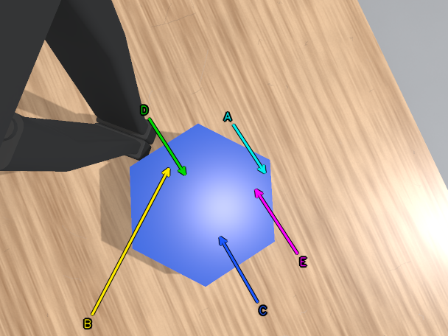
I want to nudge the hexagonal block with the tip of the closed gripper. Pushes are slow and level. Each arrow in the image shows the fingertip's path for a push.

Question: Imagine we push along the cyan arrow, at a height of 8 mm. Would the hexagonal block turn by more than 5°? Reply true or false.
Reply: true
